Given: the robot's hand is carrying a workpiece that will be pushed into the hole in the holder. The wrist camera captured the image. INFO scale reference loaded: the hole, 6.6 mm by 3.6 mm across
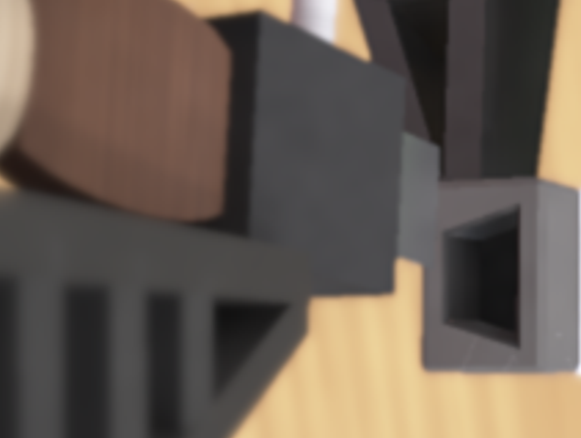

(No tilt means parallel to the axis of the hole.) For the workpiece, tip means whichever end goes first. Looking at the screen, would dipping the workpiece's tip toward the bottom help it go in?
No

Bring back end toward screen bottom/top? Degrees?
Toward screen bottom, 5°

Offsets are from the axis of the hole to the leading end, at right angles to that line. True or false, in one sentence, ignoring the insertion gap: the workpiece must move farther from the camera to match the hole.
False, it must not move farther from the camera.

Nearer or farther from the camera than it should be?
farther

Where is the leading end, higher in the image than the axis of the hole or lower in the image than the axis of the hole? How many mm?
Higher, 2.6 mm

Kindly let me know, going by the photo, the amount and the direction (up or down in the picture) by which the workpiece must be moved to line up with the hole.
Down, 2.6 mm

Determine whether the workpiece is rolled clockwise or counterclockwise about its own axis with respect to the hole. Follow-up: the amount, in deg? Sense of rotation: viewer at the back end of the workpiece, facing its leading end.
0°

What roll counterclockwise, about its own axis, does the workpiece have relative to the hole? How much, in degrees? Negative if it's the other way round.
0

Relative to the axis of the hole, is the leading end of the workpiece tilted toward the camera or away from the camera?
Toward

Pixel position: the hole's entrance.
(480, 276)

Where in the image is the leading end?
(409, 211)

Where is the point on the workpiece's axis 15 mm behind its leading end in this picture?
(240, 148)

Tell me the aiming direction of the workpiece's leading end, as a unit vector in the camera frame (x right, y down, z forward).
[0.61, 0.10, 0.78]

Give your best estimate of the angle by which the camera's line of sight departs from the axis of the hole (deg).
18°

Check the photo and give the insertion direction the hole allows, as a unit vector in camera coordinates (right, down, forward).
[0.51, -0.01, 0.86]

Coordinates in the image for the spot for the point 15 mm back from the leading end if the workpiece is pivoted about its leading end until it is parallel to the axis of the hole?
(281, 187)

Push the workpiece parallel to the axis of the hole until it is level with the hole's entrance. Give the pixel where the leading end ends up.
(449, 218)

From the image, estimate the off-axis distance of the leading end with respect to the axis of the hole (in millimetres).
3.4 mm
